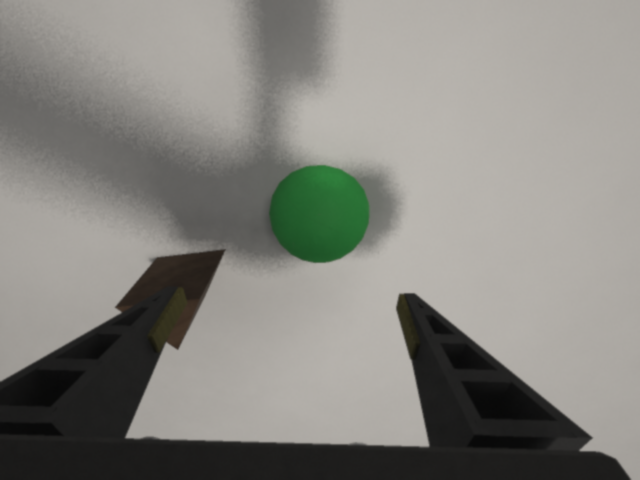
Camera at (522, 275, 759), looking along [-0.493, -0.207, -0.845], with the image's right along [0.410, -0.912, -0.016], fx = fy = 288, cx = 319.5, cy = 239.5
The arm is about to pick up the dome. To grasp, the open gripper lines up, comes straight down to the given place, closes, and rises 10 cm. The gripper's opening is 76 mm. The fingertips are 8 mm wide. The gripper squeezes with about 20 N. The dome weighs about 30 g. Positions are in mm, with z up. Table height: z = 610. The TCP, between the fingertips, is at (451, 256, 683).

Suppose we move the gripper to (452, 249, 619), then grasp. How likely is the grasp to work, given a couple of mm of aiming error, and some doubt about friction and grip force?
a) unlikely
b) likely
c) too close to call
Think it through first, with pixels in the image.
Open fingertips: (245, 215) and (383, 219)
Their height above the table: 9 mm
Way in: clear.
The fingers overlap it by 20 mm from their tips.
Width at the pads: 54 mm
Once gripped, the pads press on it about 20° from head-on.
Weight: about 30 g
Center of mass: (319, 222), 2 mm horizontally from the middle of where it's gripped
The pads can hold that.
Answer: b

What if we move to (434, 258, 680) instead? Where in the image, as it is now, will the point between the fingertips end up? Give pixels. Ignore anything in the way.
(272, 318)

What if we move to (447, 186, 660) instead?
(428, 314)

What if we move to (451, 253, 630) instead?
(306, 227)

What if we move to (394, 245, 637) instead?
(281, 312)

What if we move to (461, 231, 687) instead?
(366, 307)

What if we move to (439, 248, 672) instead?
(301, 302)

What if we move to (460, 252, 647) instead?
(313, 230)
